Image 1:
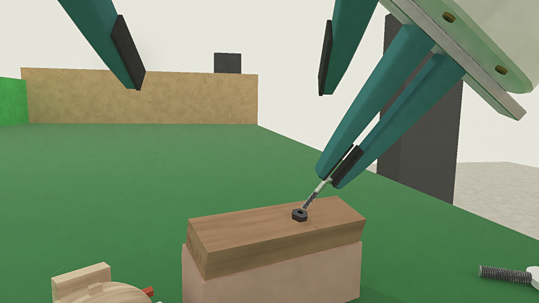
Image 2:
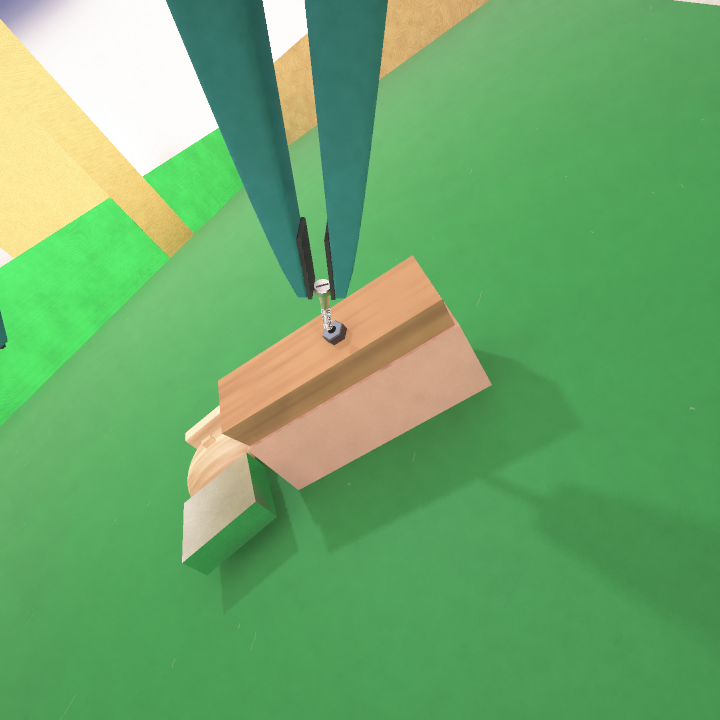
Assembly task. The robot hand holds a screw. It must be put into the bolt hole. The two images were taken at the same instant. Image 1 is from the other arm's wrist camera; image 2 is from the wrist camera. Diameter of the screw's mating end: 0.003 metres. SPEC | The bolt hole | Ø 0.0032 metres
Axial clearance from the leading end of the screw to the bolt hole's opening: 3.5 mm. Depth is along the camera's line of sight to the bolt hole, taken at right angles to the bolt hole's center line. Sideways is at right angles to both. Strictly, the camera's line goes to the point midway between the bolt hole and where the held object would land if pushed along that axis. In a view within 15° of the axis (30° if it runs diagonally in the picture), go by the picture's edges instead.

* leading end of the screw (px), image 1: (303, 207)
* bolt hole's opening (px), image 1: (300, 212)
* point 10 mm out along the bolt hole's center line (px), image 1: (304, 195)
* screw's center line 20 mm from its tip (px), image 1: (328, 178)
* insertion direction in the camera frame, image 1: [-0.17, 0.91, 0.38]
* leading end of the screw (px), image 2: (328, 326)
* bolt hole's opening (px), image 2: (332, 329)
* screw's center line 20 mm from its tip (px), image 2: (322, 287)
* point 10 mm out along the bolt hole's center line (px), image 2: (316, 313)
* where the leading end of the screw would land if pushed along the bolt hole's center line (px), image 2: (333, 332)
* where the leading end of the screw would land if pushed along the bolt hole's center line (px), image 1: (302, 213)
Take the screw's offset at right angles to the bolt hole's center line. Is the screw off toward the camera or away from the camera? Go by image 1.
toward the camera
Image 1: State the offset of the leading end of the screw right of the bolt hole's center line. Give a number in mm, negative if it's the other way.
1.1
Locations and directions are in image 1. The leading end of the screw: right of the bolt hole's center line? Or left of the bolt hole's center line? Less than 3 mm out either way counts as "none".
none
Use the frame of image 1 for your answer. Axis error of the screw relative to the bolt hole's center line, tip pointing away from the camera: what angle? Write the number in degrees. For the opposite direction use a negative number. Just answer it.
-10
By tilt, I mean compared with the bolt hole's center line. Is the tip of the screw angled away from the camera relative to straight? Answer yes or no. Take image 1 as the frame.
no
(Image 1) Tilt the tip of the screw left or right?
Right
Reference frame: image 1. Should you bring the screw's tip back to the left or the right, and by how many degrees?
The right, 25°
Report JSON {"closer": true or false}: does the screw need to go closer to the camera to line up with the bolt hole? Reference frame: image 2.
{"closer": false}
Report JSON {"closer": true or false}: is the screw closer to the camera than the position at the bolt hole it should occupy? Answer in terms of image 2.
{"closer": true}
